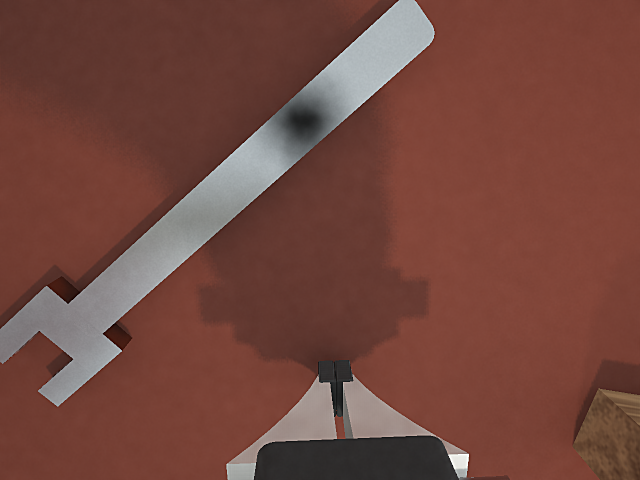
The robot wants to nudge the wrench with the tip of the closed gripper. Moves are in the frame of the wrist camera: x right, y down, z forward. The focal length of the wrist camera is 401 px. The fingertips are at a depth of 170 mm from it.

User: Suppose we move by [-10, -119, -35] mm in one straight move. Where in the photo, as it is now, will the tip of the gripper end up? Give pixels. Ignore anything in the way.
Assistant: [307, 62]

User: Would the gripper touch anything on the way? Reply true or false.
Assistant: true
